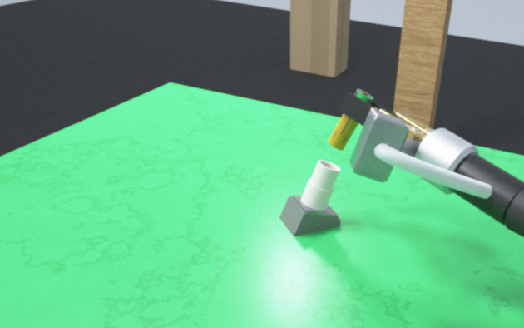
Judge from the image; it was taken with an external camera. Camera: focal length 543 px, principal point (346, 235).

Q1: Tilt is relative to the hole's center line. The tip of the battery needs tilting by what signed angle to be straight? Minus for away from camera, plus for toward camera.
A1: +5°
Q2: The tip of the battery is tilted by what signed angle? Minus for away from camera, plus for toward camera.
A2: -5°
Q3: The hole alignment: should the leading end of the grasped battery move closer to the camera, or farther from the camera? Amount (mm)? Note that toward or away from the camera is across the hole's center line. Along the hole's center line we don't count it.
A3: Can't tell exactly from this view: somewhere between 10.0 mm closer and 10.0 mm farther. I'd look again from closer, or from another side.
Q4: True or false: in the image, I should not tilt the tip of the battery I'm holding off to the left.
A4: True
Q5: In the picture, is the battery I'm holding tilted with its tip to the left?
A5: Yes
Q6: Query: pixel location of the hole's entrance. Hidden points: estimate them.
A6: (329, 165)
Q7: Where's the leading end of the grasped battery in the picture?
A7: (335, 145)
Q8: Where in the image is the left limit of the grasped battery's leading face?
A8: (328, 140)
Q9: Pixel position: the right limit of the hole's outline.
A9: (338, 169)
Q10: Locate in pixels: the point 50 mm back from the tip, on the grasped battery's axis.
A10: (356, 109)
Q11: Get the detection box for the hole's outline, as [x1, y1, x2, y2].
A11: [320, 161, 338, 169]
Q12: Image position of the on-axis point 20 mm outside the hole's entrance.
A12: (335, 150)
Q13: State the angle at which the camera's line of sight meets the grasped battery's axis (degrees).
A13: 72°
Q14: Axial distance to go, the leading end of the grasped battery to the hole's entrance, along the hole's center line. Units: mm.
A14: 24.3 mm
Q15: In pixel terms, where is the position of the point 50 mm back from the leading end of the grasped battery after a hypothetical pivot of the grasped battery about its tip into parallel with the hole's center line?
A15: (351, 105)
